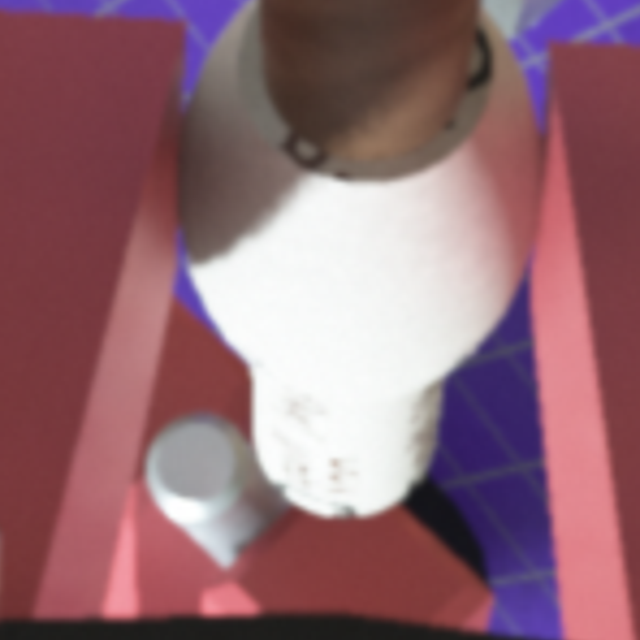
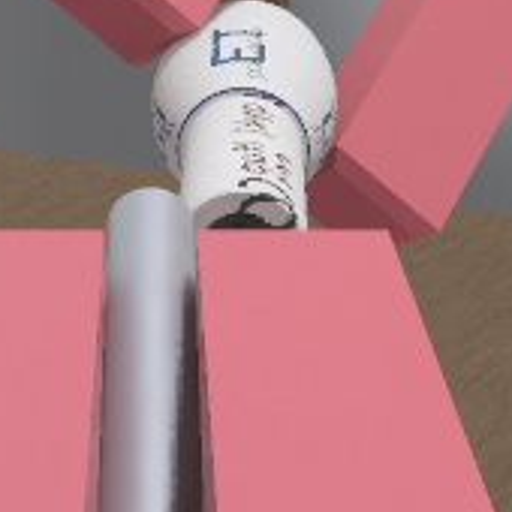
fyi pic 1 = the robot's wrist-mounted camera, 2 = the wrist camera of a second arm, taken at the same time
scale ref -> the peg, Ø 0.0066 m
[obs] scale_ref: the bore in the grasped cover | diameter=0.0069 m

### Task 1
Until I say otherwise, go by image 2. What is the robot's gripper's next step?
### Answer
Tilt the grasped cover's rear end 2 deg left and 11 deg to the near side, pivoting on its leading end. Move the grasped cover 7.1 mm left and 7.9 mm to the near side. Then push it straight on.
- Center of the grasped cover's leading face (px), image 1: (345, 427)
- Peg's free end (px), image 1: (195, 463)
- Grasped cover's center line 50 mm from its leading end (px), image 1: (365, 69)
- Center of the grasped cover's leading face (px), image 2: (241, 251)
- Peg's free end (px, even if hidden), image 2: (150, 218)
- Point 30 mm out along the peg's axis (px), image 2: (150, 31)
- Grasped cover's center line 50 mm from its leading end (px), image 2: (244, 58)
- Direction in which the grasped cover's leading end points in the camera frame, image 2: [-0.05, 0.29, -0.96]
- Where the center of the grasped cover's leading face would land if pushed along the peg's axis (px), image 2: (244, 298)
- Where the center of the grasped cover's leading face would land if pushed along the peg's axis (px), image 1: (361, 450)
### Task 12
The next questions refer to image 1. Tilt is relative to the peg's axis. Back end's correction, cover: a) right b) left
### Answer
b
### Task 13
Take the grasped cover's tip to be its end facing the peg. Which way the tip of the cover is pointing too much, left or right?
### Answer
It points too much to the left.
